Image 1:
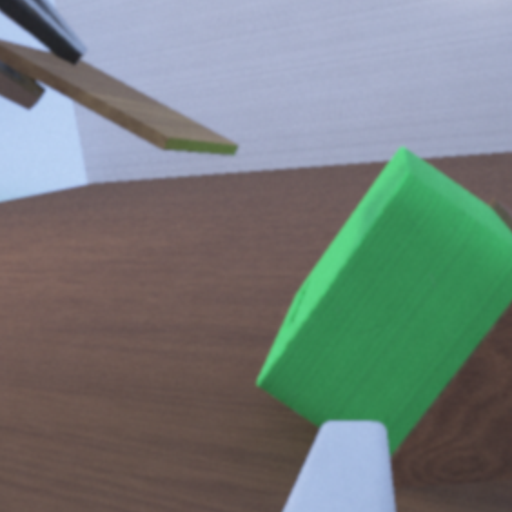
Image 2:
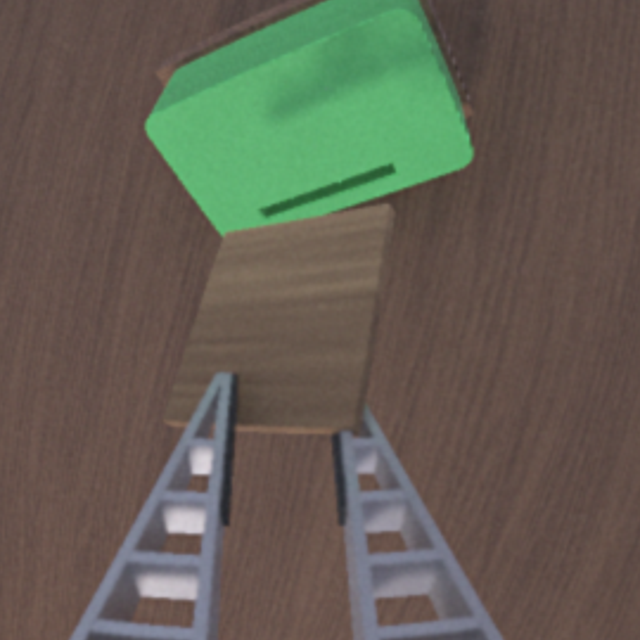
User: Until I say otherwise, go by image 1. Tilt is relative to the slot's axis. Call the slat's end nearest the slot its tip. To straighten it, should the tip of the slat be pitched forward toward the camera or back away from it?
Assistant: The tip should be pitched back away from the camera.
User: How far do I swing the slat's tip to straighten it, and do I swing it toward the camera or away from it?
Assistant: 13°, away from the camera
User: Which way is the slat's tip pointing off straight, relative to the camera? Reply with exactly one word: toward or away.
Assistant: toward
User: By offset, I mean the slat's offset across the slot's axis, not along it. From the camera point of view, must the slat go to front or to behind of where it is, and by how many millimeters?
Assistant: To behind, 11.5 mm
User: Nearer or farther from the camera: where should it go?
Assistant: farther
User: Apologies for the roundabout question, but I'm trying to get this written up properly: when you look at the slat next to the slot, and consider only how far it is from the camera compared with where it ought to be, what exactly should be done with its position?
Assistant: Move it farther from the camera
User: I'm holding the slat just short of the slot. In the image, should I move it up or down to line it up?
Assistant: down
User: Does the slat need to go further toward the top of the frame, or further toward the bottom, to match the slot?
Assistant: Further toward the bottom
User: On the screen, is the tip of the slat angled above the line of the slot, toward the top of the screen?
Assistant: Yes
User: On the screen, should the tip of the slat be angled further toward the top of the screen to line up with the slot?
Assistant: No
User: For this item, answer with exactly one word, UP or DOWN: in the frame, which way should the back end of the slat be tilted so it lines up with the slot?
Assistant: UP
